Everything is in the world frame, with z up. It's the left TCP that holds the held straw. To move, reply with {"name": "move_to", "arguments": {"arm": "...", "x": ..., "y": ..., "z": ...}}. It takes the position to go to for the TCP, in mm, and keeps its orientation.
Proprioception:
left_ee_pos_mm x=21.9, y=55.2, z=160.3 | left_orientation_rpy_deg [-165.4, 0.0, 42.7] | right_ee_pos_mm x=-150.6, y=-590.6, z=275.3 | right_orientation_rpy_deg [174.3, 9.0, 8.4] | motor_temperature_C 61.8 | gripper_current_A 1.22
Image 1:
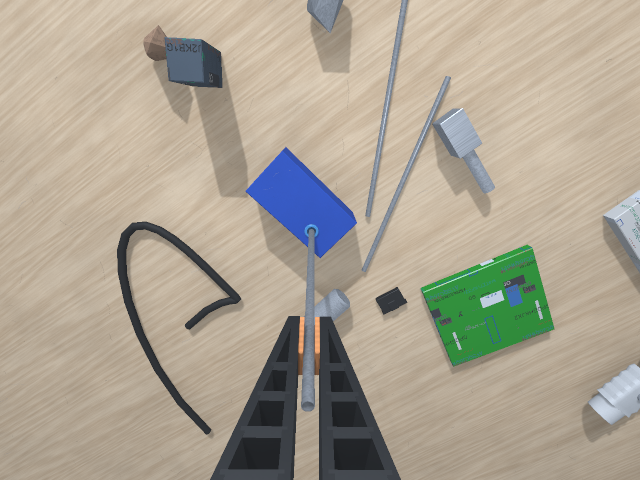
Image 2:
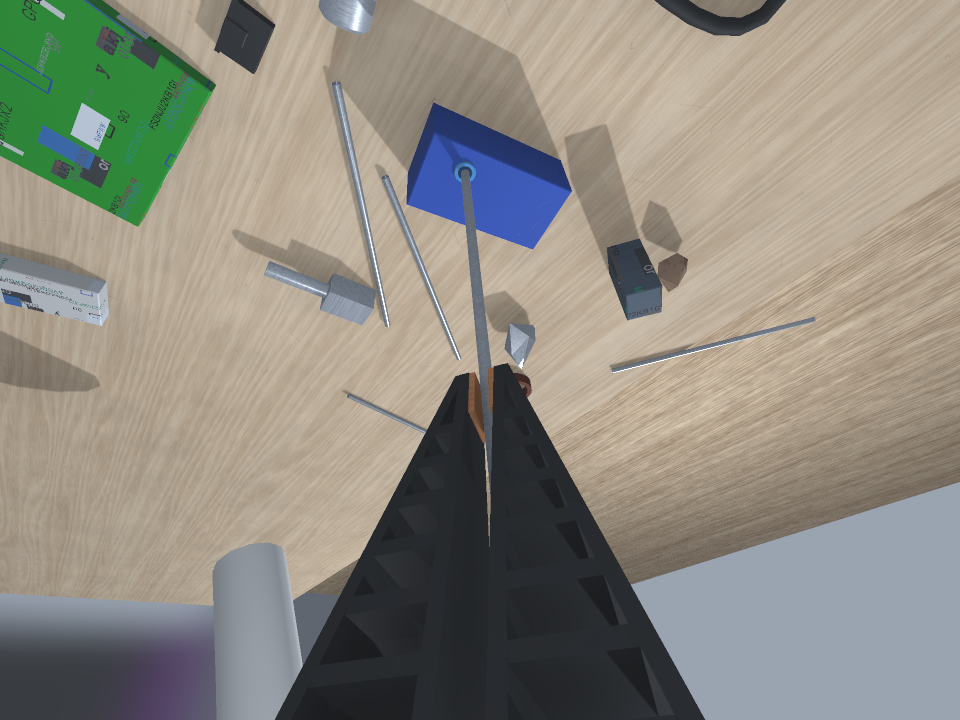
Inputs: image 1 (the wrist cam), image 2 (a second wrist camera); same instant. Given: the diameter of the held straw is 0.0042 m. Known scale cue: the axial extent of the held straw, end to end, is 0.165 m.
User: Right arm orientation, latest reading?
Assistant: [174.3, 9.0, 8.4]
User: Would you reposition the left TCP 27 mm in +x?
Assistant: {"name": "move_to", "arguments": {"arm": "left", "x": 48.9, "y": 55.2, "z": 160.3}}
